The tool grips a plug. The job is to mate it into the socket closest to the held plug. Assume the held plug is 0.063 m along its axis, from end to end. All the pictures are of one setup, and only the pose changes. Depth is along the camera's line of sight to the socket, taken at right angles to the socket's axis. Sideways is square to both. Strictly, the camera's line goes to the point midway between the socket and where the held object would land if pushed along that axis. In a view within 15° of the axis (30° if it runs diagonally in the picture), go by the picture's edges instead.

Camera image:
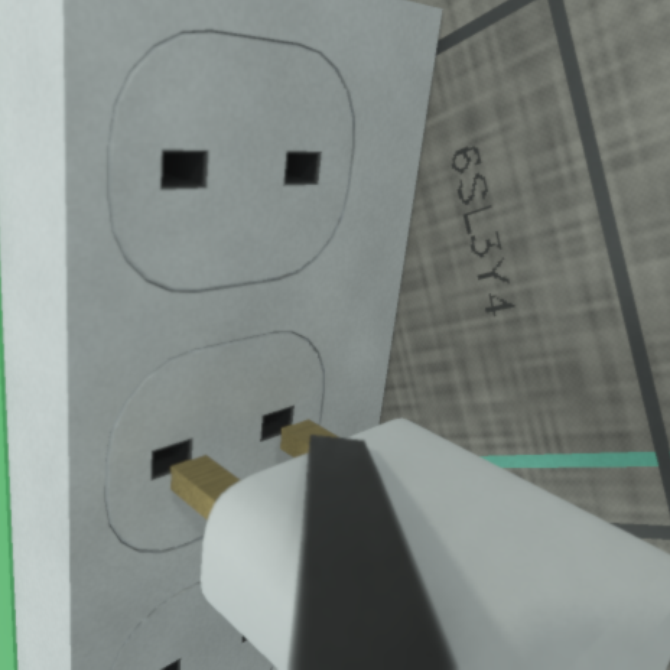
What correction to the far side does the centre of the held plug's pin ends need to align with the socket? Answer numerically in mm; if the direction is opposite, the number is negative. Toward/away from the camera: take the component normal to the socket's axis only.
0

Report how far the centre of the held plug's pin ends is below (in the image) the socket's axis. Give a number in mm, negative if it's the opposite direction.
0

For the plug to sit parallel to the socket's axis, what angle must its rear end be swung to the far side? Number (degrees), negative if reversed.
0

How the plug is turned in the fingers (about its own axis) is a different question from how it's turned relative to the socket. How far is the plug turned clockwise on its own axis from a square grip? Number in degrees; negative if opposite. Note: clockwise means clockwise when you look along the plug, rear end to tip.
0
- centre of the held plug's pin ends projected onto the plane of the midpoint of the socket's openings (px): [228, 440]

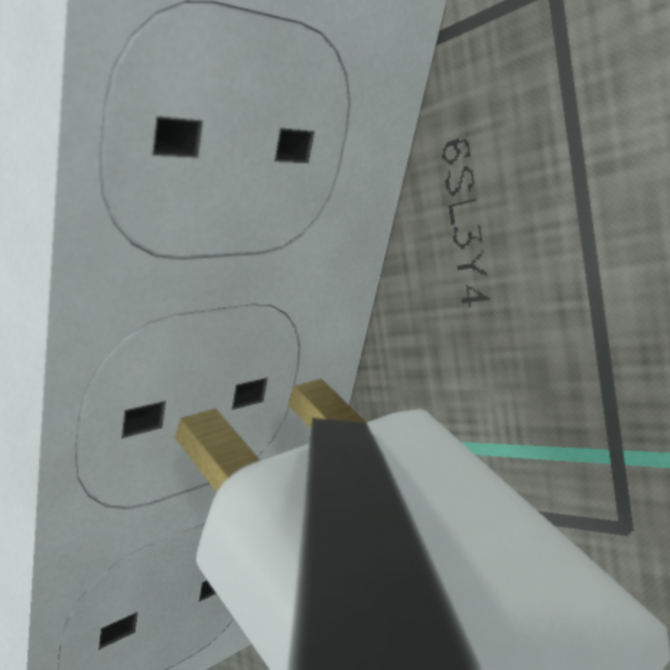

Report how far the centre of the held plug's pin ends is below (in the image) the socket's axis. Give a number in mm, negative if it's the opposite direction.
-5

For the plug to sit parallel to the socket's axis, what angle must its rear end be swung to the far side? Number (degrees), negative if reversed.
-7

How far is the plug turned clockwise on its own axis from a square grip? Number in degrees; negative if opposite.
0
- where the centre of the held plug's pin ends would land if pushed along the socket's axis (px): [210, 372]

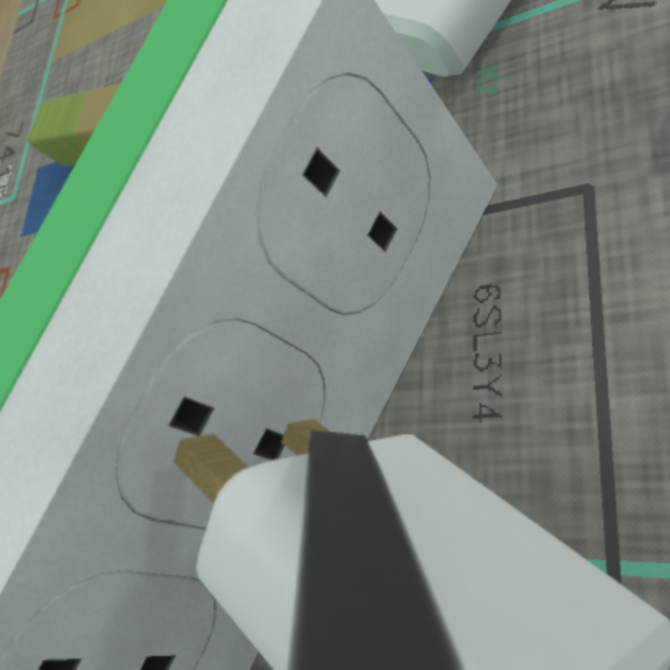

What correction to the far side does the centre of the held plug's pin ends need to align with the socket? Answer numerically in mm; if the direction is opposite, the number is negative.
4

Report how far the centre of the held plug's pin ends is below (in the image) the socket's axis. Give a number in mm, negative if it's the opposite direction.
-1

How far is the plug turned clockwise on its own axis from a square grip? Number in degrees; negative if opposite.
9
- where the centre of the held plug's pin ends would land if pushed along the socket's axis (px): [225, 421]

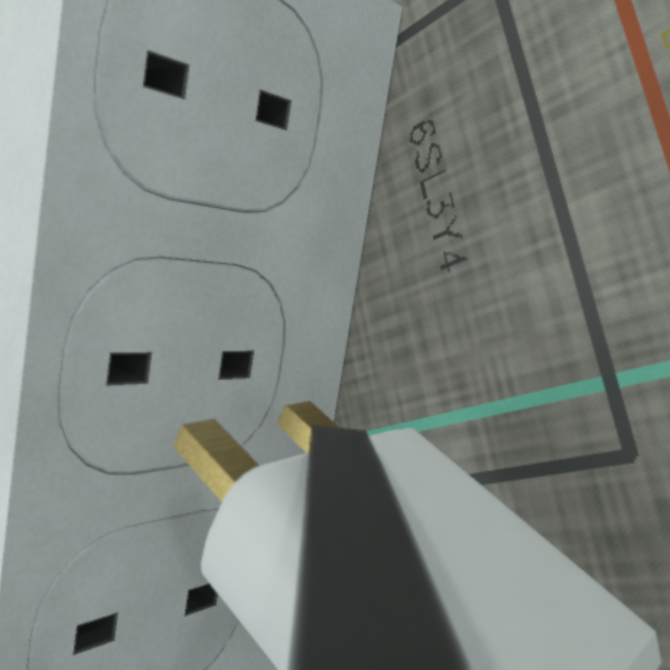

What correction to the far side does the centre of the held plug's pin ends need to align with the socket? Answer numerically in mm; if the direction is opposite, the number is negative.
-5

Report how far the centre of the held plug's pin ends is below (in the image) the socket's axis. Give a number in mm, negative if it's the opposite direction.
4

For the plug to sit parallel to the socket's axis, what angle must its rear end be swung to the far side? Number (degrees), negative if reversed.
-12

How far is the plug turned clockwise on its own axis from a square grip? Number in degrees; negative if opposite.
9
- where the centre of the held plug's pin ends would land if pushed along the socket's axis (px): [196, 397]

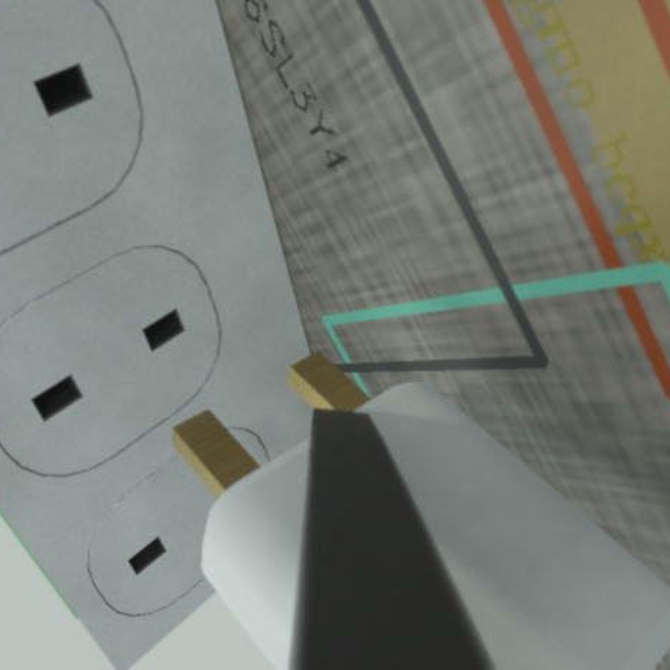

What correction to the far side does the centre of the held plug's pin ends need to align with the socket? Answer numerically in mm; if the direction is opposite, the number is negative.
-4

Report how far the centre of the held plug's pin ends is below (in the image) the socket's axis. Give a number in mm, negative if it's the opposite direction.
-9

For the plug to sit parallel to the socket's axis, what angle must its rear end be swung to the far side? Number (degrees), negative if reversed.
-15

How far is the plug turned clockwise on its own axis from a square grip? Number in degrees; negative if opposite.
-15
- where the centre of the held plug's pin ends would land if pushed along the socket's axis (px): [160, 334]

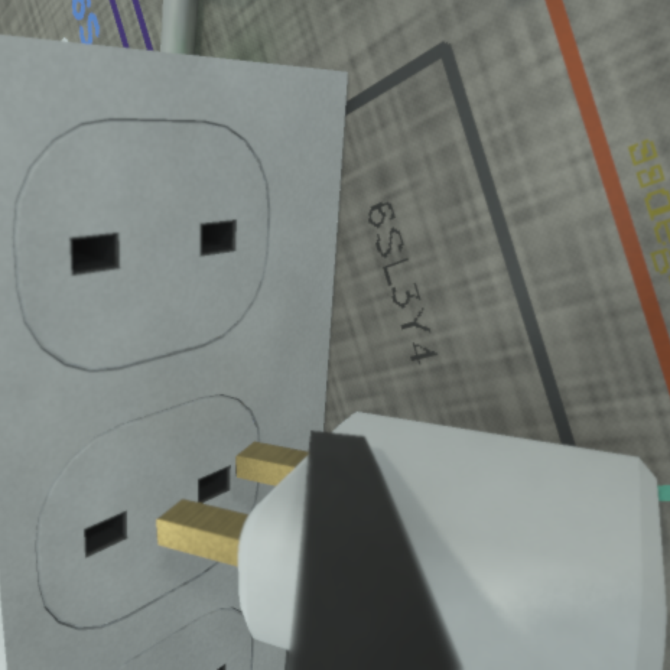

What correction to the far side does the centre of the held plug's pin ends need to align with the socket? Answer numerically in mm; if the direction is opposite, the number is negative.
5

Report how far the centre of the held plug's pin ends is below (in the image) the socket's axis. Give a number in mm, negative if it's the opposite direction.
-7

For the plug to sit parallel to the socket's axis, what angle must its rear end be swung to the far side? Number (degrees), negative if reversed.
-10

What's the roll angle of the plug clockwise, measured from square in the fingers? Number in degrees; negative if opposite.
2
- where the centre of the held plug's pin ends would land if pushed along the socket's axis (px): [168, 462]
